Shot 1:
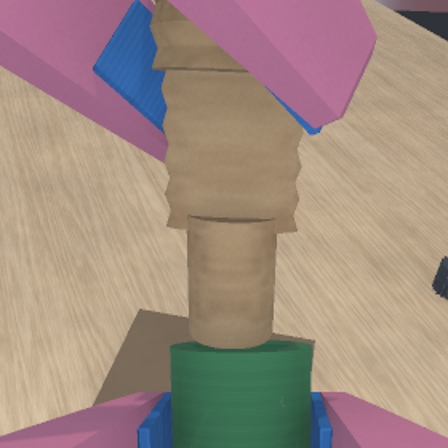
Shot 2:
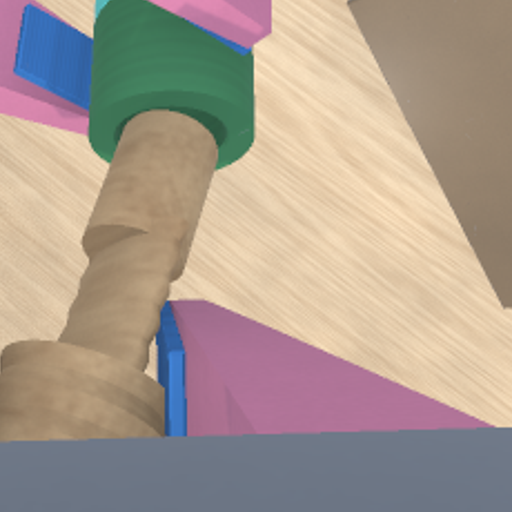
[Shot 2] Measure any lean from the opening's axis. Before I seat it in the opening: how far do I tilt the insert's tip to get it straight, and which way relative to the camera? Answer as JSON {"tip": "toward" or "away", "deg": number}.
{"tip": "toward", "deg": 9}
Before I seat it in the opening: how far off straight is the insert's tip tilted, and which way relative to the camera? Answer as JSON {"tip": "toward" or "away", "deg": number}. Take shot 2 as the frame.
{"tip": "away", "deg": 9}
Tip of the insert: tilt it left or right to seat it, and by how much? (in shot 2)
Left by 14°
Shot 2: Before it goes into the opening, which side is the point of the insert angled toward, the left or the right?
It's angled toward the right.
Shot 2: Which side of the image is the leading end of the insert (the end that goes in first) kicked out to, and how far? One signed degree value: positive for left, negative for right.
-14°
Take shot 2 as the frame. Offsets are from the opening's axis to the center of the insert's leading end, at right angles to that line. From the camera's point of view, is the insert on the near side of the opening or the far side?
The near side.
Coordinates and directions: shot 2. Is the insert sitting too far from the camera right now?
No
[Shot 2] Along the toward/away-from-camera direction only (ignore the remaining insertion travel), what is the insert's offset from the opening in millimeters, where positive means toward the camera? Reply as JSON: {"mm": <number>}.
{"mm": 3.0}
